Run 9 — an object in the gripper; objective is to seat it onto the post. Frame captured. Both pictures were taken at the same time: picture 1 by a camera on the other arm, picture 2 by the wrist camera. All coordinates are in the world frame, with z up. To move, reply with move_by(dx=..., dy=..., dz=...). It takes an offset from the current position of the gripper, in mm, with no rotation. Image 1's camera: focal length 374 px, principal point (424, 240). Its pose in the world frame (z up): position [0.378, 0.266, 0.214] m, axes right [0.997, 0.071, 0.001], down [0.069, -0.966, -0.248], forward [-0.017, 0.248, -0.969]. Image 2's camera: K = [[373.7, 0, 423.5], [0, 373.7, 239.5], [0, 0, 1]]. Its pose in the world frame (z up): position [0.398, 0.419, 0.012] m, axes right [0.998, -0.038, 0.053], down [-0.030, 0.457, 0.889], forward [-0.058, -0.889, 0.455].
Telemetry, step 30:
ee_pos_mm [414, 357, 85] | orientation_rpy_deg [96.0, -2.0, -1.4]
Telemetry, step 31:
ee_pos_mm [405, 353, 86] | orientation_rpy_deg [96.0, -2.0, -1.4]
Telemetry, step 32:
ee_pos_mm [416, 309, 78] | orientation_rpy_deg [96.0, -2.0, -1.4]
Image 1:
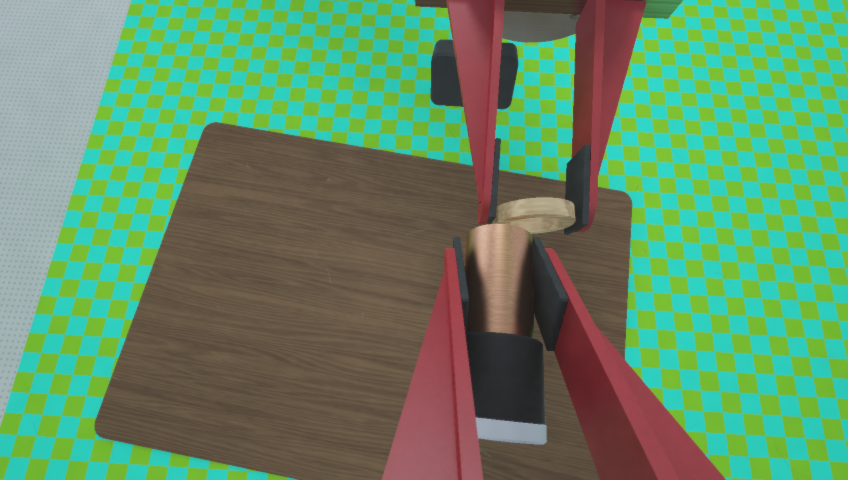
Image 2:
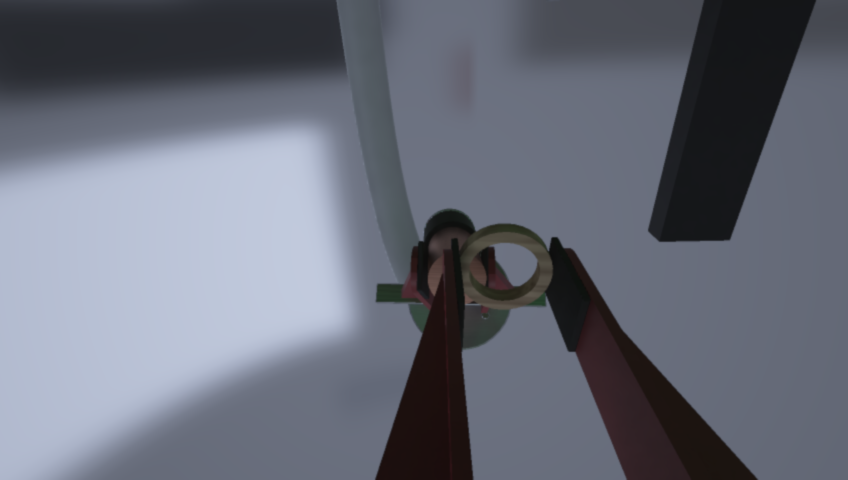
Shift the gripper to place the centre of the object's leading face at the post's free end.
move_by(dx=-15, dy=-9, dz=12)
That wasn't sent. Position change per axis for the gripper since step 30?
[2, -48, -7]
